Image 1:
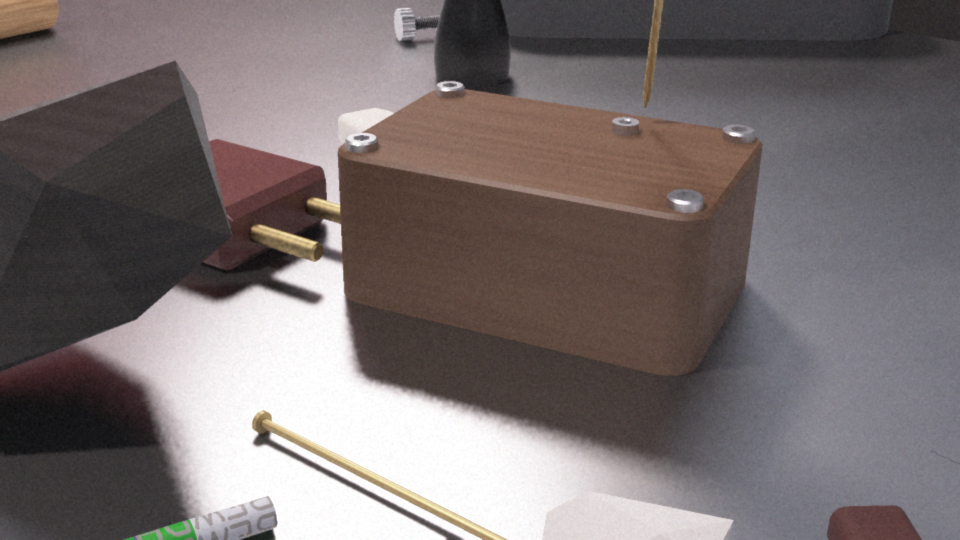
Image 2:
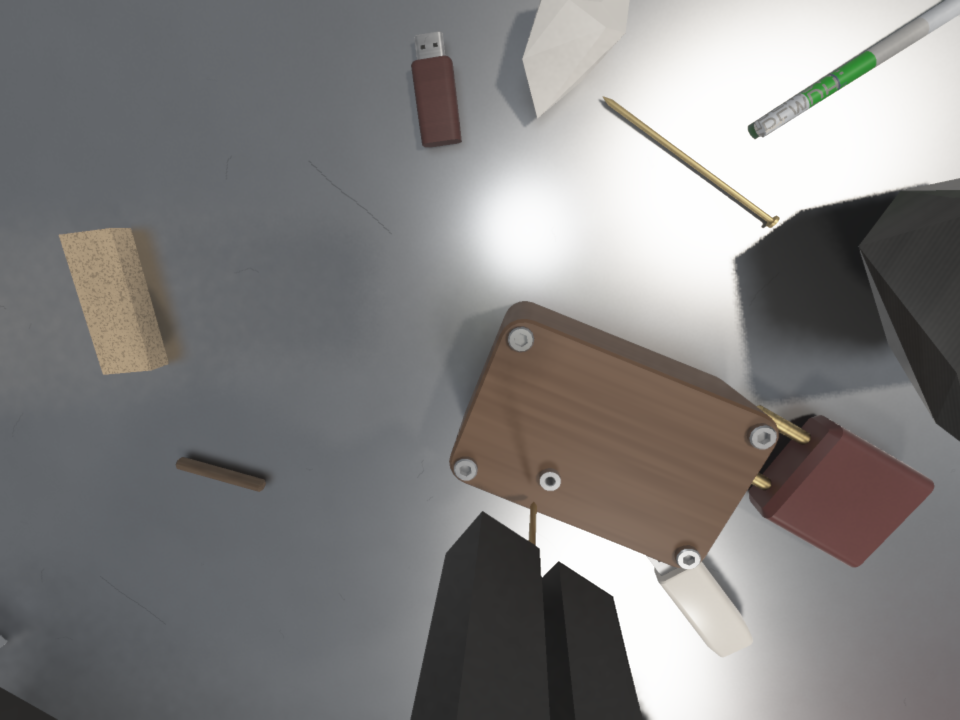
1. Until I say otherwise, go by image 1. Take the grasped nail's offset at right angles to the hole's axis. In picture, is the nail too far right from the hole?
Yes
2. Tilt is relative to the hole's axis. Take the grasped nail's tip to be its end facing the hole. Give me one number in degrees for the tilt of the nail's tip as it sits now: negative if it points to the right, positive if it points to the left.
+2.5°
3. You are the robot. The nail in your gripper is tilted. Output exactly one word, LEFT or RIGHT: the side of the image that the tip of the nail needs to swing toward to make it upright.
RIGHT
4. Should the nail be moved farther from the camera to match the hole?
No
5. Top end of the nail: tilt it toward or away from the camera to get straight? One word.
away
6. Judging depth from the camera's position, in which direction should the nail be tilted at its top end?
Away from the camera's position
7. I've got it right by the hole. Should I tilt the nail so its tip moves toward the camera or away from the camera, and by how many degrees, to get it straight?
Tip toward the camera, 6.8°
